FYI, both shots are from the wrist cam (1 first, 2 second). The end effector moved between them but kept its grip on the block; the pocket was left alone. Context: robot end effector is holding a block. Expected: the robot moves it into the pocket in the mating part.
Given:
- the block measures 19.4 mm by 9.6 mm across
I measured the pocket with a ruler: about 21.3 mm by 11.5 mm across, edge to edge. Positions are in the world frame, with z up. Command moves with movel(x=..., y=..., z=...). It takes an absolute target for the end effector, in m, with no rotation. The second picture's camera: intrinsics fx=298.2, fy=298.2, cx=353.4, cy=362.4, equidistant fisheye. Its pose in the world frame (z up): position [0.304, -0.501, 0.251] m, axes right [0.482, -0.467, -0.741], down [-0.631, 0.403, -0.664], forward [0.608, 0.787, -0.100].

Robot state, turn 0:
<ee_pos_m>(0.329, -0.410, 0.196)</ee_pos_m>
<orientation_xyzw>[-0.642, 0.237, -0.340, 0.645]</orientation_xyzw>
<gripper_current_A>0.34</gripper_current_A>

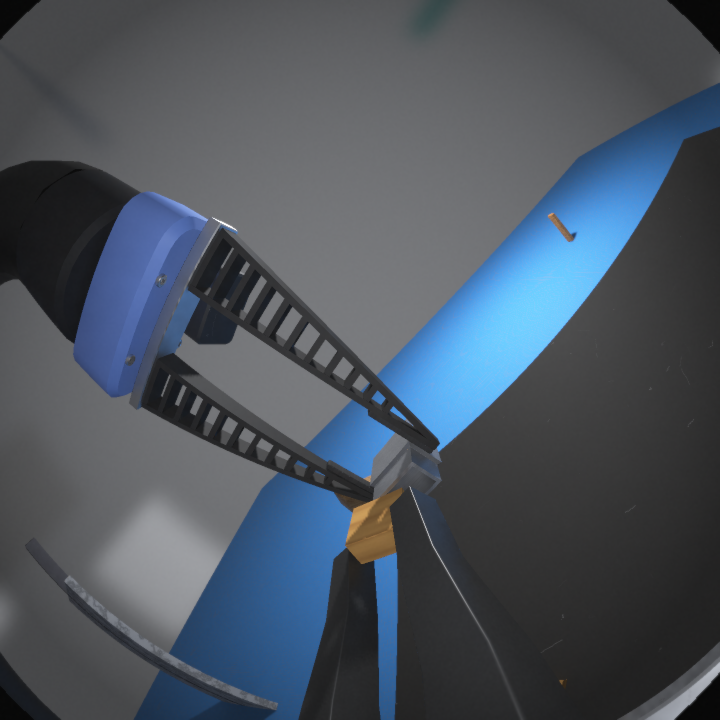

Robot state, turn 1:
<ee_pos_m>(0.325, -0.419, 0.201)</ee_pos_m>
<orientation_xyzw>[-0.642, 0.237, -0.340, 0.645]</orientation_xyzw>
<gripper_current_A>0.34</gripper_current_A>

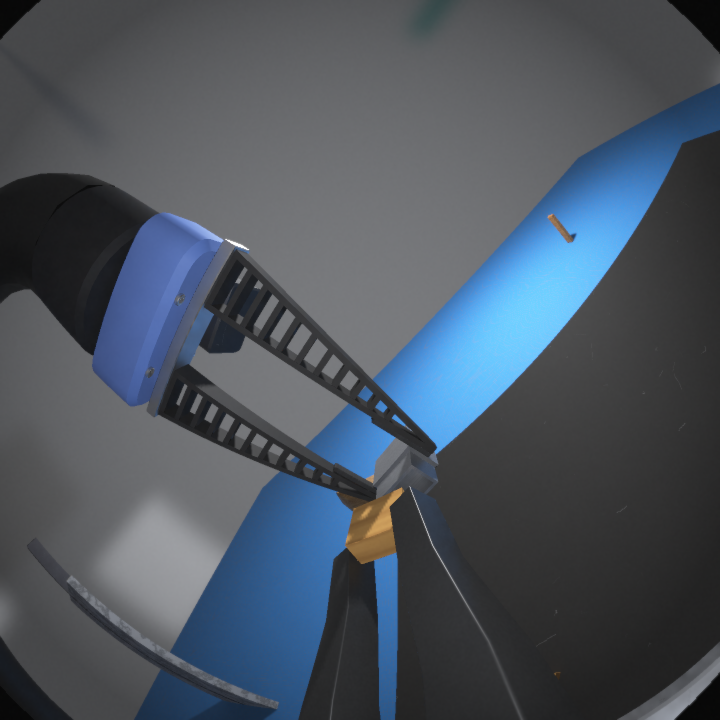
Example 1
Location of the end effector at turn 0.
(0.329, -0.410, 0.196)
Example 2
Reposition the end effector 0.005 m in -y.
movel(x=0.325, y=-0.424, z=0.201)
